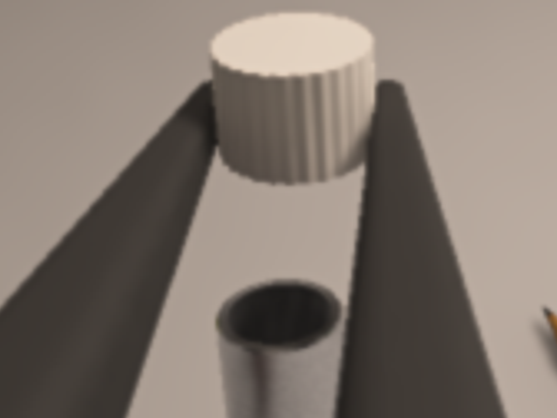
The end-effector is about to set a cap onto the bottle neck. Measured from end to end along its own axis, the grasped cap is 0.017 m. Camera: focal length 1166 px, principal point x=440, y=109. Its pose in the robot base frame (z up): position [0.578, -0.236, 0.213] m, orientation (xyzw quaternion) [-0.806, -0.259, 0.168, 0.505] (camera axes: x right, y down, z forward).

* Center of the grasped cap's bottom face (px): x=298, y=146
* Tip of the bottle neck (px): x=279, y=312
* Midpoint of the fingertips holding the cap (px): x=303, y=94
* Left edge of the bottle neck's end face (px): x=215, y=319
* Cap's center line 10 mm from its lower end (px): x=294, y=85
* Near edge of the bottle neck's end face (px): x=281, y=351
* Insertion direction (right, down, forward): [0.01, 0.90, 0.43]
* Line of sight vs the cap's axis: 62 deg
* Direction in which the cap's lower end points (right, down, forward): [0.00, 0.90, 0.44]
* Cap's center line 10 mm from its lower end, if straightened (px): x=293, y=84

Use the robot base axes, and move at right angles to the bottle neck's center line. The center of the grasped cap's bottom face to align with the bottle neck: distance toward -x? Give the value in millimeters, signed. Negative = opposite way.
-10.3

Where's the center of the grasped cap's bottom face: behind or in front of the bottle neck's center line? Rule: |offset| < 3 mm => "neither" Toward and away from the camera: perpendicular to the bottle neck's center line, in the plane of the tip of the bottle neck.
Behind

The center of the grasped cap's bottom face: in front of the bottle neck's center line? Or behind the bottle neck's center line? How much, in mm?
Behind, 19.0 mm

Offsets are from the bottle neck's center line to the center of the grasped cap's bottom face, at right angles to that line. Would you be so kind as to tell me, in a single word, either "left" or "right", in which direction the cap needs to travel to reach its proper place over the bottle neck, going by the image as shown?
left

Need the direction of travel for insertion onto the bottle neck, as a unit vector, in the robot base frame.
[0.00, 0.00, -1.00]

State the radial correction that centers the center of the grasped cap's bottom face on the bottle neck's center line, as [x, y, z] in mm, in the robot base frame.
[10.3, -16.5, 0.0]

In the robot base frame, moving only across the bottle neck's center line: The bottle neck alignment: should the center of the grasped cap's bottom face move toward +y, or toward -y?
-y
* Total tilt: 1 deg
